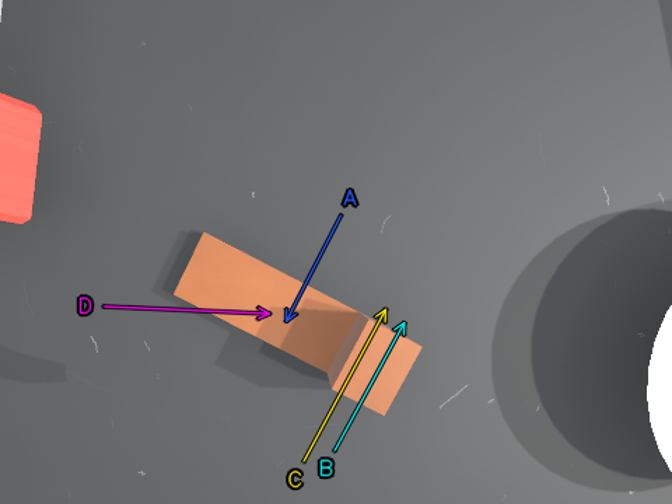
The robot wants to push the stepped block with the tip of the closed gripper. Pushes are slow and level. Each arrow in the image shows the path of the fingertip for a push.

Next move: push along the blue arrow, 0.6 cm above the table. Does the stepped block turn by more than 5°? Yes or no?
Yes
